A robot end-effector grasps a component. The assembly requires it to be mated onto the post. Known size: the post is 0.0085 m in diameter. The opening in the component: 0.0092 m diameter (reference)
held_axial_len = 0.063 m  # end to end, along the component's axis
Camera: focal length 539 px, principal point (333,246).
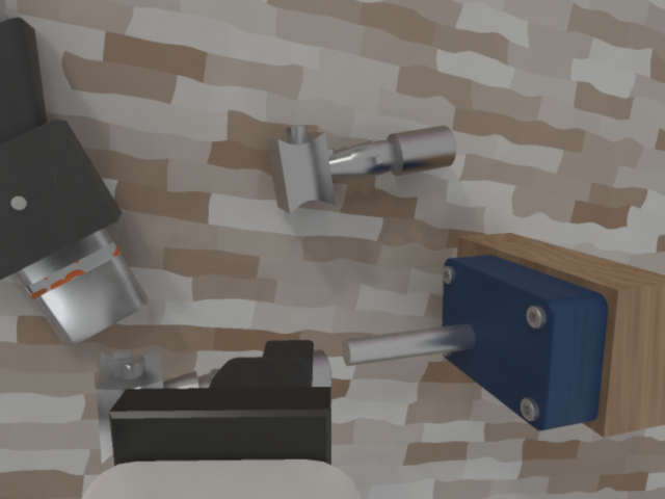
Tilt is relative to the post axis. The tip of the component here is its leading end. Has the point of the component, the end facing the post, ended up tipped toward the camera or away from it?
Away from it

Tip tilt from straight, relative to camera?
3° away from the camera.

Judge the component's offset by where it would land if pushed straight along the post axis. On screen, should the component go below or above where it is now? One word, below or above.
above

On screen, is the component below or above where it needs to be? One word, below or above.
below

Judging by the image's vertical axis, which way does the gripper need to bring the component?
Up
